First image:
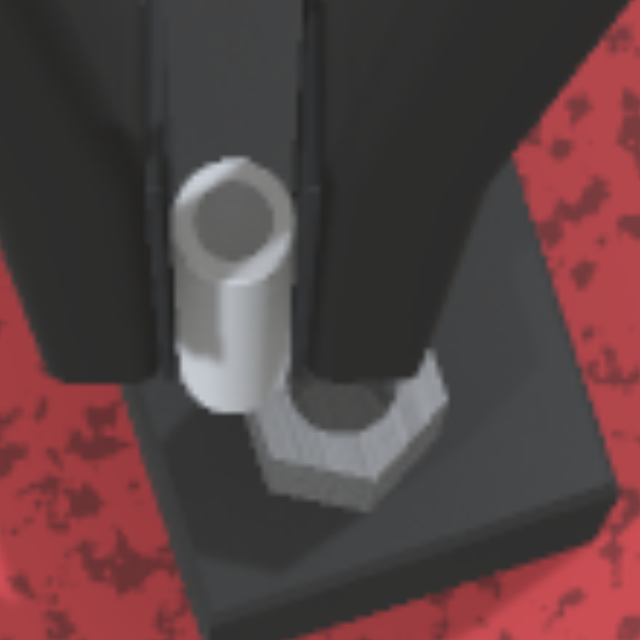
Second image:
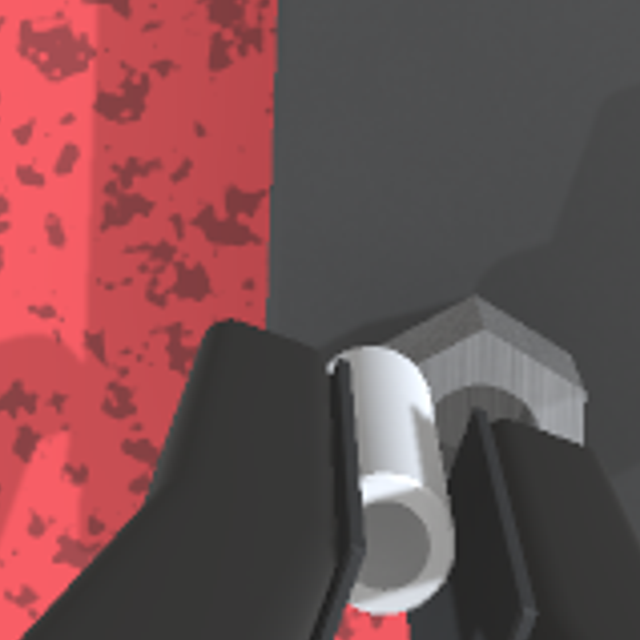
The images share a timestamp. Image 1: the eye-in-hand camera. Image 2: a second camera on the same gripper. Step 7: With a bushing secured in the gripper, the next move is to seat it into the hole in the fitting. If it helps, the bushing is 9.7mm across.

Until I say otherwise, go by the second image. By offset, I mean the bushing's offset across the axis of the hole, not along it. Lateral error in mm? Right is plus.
-8.2 mm

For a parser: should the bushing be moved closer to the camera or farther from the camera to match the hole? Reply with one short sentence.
It should be moved farther from the camera.
